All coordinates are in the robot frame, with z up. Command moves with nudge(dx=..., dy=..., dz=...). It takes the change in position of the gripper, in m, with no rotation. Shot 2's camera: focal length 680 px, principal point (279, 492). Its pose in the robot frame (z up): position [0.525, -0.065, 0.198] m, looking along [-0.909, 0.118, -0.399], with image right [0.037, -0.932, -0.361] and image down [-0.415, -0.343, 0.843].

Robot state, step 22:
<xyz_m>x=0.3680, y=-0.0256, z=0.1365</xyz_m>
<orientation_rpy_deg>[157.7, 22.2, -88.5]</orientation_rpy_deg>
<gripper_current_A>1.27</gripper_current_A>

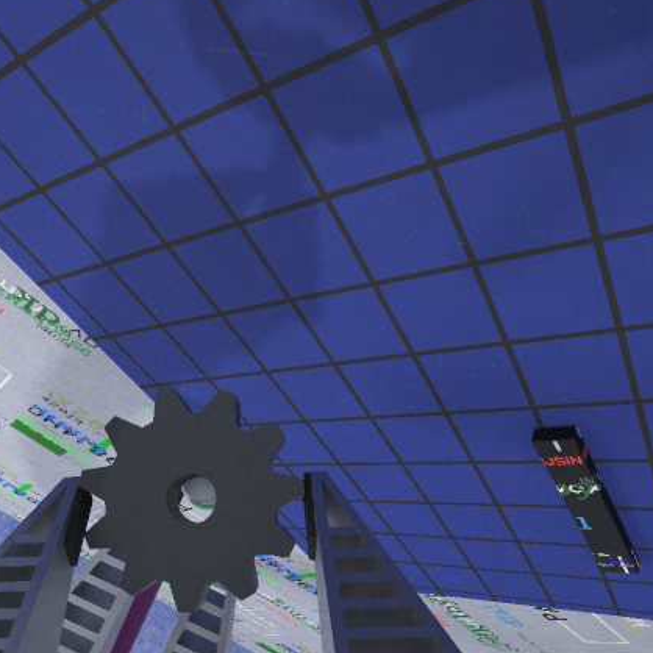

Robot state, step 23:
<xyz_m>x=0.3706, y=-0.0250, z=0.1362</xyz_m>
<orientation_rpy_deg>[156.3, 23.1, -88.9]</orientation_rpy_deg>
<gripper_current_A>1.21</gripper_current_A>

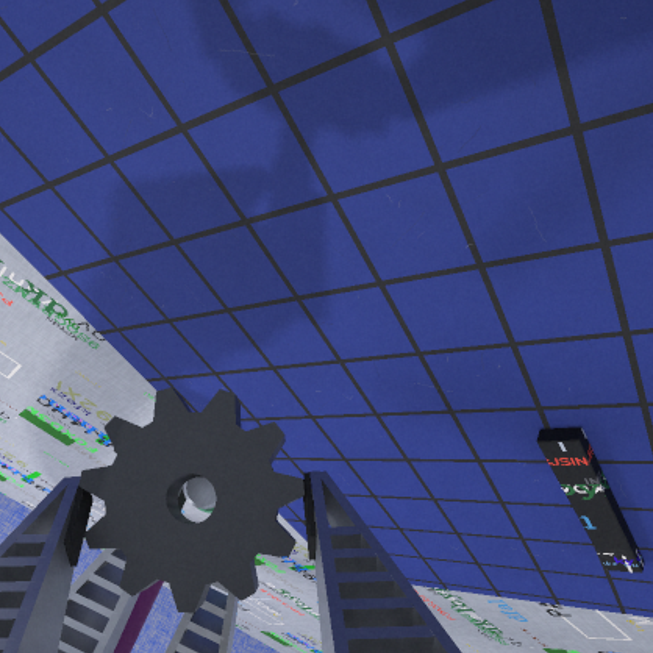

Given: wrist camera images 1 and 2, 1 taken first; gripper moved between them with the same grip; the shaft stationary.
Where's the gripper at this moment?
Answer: x=0.3706, y=-0.0250, z=0.1362
